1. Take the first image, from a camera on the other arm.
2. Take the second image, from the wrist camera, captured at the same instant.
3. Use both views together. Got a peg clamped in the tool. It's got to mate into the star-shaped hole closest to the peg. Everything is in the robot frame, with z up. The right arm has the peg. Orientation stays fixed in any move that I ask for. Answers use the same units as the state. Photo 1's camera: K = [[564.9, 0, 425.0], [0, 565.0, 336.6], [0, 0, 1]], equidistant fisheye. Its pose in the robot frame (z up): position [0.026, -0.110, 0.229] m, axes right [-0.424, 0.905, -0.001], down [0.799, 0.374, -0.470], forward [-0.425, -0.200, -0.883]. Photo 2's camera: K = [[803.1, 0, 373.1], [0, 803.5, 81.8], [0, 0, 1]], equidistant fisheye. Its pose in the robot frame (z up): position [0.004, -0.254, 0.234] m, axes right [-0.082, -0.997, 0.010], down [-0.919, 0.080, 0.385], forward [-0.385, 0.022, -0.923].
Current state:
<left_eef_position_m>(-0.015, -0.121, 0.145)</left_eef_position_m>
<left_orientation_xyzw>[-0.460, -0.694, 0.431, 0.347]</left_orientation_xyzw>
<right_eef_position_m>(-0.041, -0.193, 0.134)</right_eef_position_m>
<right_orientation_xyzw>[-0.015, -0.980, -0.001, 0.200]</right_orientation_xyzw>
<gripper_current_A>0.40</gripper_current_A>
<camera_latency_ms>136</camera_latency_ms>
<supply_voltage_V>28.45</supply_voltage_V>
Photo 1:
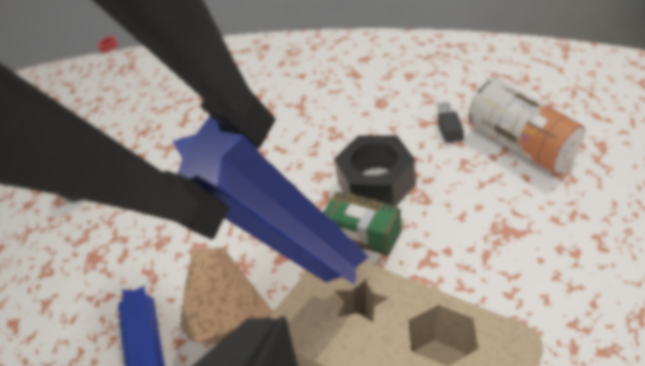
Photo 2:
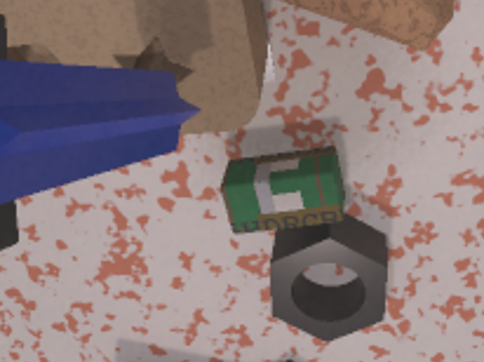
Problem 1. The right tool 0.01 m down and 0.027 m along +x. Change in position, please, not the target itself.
(0.027, 0.000, -0.010)

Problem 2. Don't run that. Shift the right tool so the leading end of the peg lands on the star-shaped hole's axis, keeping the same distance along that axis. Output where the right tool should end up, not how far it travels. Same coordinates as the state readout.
(-0.041, -0.186, 0.134)
